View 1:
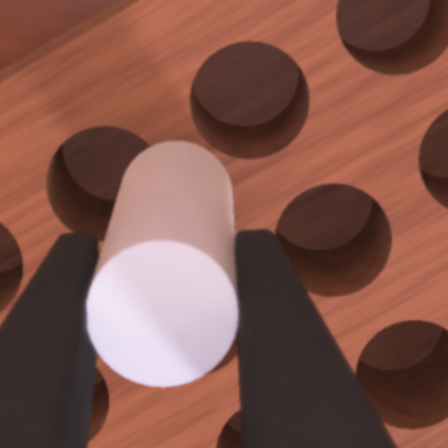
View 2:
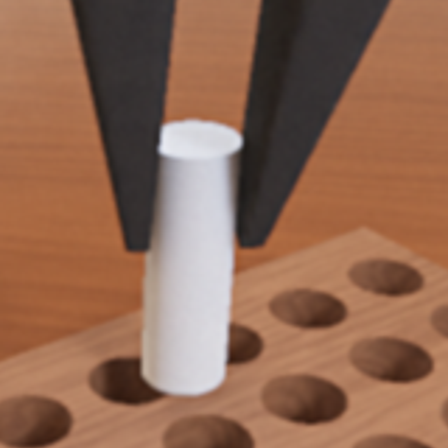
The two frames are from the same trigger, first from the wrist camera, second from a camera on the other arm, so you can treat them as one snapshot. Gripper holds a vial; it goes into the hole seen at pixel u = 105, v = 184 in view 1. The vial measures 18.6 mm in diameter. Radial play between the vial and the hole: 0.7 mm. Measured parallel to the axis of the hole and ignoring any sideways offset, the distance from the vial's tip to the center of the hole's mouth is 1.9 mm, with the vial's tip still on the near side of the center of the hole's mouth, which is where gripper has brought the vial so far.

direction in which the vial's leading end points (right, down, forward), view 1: [0.00, -0.16, 0.99]
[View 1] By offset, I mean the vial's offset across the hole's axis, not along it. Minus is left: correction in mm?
-11.9 mm
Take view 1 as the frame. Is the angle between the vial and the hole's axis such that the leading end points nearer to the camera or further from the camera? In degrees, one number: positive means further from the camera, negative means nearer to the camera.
1
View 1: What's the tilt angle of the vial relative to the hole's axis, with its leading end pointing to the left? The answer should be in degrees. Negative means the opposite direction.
-1
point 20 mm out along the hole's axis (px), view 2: [132, 306]
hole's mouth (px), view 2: [130, 380]
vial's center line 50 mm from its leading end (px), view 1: [164, 294]
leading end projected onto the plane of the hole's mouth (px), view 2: [182, 381]
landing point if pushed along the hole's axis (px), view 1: [176, 191]
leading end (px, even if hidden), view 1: [176, 194]
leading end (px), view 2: [182, 374]
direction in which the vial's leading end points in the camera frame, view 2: [0.02, 0.82, 0.57]
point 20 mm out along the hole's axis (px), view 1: [95, 218]
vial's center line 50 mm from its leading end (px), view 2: [193, 172]
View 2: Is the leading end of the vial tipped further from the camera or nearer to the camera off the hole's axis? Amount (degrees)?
nearer, 1°
